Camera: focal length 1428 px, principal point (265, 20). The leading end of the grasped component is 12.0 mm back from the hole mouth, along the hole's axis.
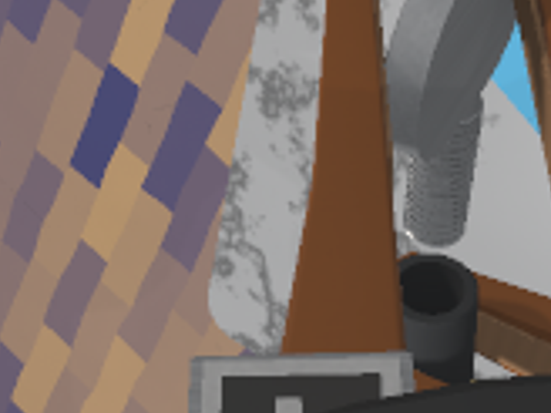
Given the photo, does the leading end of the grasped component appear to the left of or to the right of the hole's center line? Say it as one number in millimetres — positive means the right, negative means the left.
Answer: 0.0
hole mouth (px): (430, 287)
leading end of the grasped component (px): (433, 226)
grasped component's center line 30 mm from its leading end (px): (458, 43)
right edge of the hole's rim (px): (465, 289)
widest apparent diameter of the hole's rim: 69 px
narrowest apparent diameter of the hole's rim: 53 px
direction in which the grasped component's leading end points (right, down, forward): [-0.02, 0.79, 0.62]
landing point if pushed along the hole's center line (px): (430, 288)
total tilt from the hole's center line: 4°
